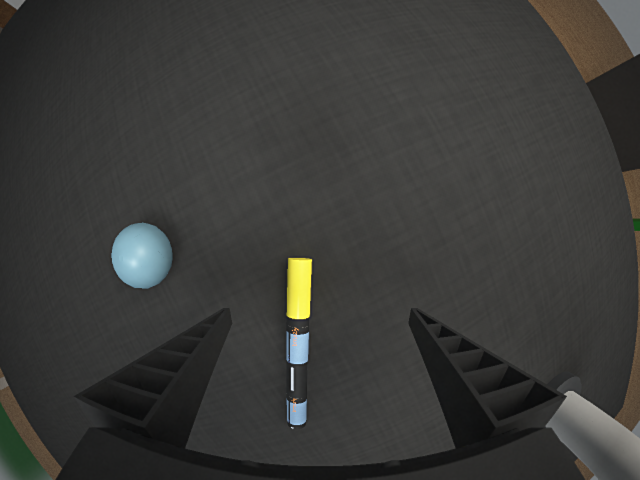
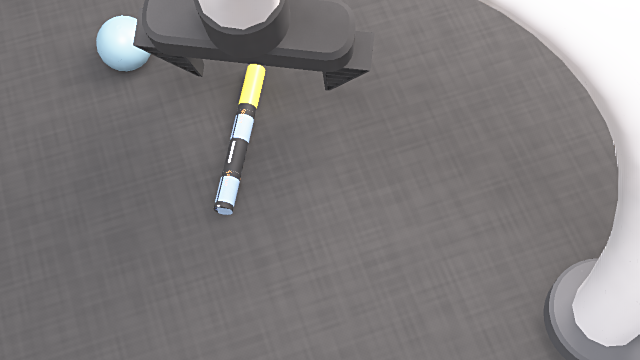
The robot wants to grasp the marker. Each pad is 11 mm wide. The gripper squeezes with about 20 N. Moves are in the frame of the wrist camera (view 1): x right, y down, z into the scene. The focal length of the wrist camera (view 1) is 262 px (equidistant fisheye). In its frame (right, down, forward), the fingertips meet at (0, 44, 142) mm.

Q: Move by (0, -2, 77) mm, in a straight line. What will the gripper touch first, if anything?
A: The table
